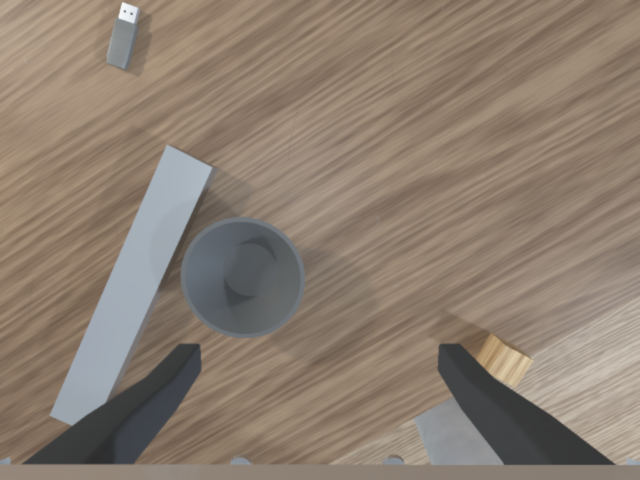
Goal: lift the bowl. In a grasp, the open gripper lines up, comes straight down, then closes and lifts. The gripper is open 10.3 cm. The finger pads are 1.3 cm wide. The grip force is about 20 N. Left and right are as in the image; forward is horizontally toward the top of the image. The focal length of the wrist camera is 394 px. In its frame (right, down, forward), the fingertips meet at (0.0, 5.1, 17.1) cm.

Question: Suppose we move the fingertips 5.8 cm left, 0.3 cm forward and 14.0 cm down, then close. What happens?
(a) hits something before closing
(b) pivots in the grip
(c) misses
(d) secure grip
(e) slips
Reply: d
